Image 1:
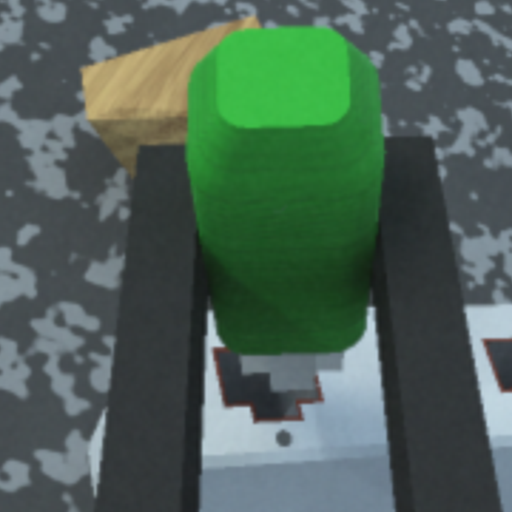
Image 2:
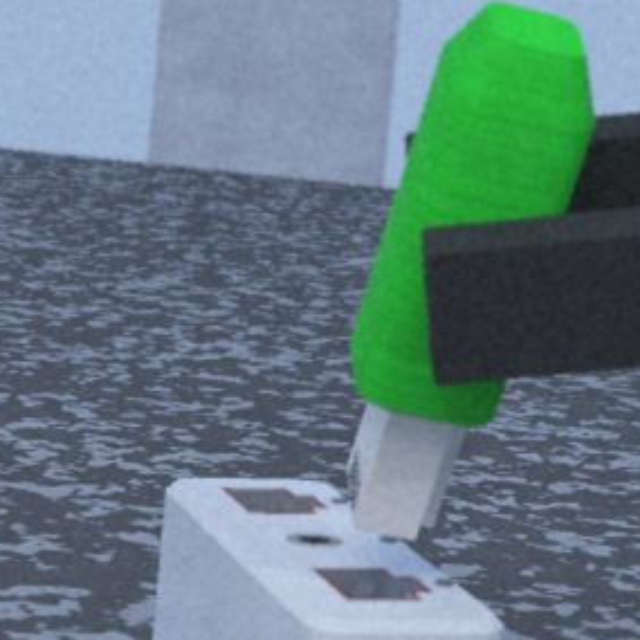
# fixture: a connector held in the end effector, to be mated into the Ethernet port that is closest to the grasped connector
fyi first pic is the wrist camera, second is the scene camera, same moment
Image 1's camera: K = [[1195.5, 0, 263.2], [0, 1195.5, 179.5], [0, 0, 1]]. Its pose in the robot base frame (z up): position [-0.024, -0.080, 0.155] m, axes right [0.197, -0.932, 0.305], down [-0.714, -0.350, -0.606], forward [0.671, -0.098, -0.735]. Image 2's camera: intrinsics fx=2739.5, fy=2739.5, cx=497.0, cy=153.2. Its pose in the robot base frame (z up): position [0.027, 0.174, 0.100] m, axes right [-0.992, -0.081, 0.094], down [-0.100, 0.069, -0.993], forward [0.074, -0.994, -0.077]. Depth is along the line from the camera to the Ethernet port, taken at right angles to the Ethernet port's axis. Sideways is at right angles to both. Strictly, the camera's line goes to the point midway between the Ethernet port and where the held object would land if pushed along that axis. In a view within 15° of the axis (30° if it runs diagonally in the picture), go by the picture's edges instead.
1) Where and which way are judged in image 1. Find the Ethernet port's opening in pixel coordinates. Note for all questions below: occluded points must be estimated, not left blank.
(268, 375)
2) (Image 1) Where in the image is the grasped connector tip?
(291, 346)
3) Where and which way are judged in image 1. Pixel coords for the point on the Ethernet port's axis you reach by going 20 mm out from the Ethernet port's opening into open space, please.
(323, 287)
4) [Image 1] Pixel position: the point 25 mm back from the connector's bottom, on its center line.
(288, 249)
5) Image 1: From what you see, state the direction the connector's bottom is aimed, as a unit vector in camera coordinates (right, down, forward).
[0.03, 0.50, 0.86]
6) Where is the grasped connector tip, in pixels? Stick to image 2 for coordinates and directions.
(379, 505)
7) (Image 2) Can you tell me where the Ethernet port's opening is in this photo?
(366, 584)
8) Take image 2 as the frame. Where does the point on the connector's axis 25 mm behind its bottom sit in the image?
(448, 296)
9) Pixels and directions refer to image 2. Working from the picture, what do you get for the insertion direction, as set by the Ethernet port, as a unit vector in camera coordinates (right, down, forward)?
[-0.09, 0.99, 0.08]
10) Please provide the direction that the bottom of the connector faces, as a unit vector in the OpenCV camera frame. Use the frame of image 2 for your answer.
[-0.29, 0.88, 0.38]
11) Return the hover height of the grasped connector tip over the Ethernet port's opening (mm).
8.3
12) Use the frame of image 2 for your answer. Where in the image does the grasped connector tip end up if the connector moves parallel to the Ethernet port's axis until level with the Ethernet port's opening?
(372, 583)
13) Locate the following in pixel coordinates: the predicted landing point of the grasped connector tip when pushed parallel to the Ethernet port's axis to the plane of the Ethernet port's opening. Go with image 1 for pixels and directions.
(269, 380)
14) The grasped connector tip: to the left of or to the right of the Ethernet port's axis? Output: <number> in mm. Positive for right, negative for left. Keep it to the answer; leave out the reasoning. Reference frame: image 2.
0.7
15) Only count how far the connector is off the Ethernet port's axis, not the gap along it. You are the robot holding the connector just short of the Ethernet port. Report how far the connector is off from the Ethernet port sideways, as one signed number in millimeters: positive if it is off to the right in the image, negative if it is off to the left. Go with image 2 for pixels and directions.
+0.7 mm
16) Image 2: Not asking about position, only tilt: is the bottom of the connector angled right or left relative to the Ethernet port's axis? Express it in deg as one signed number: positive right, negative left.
-11
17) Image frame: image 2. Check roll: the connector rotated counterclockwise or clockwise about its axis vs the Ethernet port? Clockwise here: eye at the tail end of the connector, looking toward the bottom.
Clockwise
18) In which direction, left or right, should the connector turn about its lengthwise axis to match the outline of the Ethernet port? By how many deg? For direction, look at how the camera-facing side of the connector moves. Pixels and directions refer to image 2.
10° right
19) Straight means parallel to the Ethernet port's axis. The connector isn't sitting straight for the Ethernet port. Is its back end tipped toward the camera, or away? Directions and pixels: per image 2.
Toward
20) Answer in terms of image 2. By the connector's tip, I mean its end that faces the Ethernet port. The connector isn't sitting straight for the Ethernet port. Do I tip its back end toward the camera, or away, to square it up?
Away
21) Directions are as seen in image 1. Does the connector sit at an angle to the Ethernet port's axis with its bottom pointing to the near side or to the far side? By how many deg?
18° to the far side
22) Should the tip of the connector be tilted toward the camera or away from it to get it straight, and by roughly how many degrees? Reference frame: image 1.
Toward the camera, 18°
